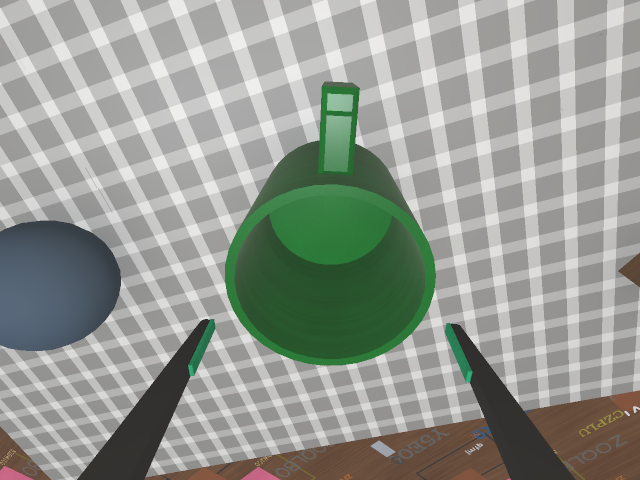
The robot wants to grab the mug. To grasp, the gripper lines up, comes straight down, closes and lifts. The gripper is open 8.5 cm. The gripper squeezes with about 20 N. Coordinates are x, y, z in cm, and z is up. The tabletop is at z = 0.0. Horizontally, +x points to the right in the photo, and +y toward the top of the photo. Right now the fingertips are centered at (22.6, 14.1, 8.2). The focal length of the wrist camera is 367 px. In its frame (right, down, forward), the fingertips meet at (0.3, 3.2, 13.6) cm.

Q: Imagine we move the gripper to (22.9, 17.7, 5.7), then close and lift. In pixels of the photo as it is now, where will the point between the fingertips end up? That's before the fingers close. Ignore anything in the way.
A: (339, 210)

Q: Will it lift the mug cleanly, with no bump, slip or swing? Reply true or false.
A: true

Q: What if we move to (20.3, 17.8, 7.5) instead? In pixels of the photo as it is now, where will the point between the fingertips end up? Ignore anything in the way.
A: (264, 226)

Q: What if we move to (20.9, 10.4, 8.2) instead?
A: (286, 397)
